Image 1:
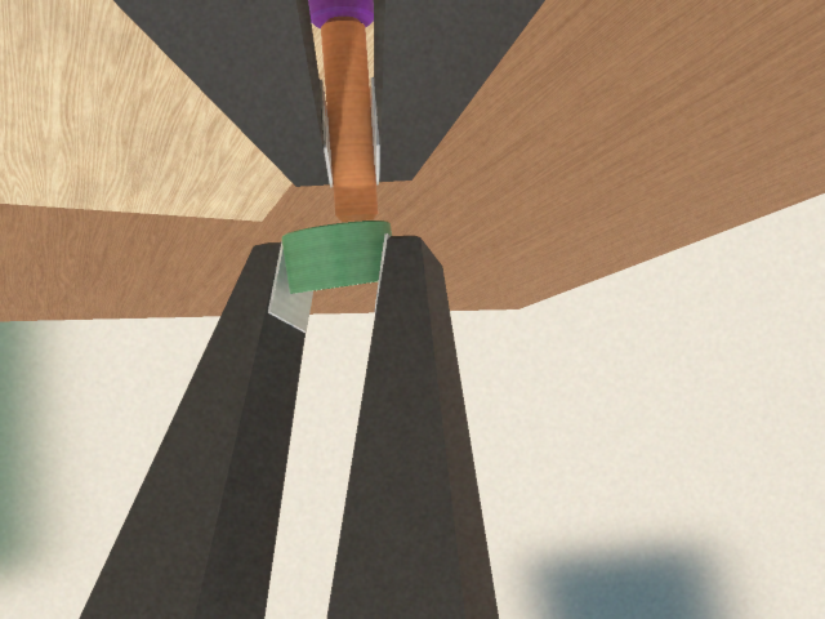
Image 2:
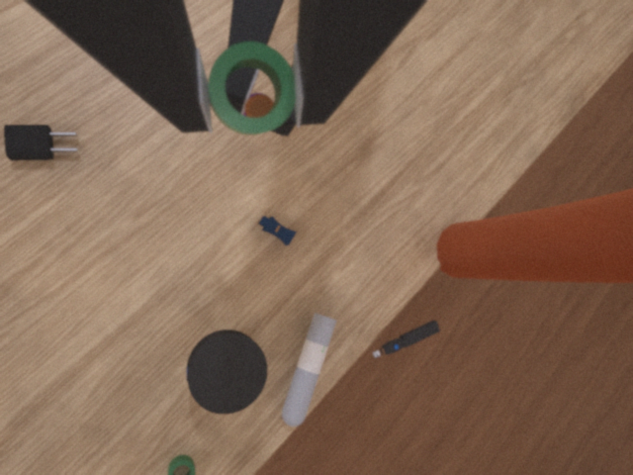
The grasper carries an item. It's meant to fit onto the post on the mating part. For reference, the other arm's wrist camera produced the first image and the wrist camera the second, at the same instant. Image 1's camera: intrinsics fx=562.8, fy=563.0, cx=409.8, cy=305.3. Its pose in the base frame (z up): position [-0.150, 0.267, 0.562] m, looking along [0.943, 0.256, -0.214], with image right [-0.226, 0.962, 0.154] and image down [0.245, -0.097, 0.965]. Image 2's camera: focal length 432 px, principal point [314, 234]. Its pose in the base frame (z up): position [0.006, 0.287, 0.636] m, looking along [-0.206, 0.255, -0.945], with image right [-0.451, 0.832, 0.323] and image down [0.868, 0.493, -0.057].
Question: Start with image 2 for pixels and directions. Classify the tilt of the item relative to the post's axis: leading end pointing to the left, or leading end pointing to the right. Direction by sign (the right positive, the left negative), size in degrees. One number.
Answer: -6.2
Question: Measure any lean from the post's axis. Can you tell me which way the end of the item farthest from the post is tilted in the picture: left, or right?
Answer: Right
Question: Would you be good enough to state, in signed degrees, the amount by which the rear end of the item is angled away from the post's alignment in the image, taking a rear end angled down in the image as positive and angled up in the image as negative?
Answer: -4.2°
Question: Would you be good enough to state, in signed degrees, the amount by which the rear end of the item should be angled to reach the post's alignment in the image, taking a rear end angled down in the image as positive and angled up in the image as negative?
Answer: +4.2°
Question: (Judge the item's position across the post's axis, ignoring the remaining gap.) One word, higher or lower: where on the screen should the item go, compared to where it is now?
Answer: lower
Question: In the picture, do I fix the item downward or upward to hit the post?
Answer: Fix it downward in the picture.
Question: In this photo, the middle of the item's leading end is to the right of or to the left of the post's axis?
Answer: left
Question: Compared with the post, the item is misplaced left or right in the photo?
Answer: Left
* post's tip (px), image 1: [357, 220]
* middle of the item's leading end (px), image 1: [336, 229]
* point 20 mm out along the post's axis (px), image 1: [364, 316]
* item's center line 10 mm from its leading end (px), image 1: [343, 279]
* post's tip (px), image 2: [260, 110]
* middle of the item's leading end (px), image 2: [249, 94]
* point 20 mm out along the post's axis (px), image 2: [261, 109]
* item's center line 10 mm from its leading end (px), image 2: [253, 89]
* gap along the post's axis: 1.5 mm
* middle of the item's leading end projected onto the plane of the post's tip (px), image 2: [249, 94]
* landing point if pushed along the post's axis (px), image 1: [335, 222]
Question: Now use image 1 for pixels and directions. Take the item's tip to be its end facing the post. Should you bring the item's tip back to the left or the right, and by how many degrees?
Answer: The right, 4.0°
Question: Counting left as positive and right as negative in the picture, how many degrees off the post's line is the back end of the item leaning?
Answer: -4.0°
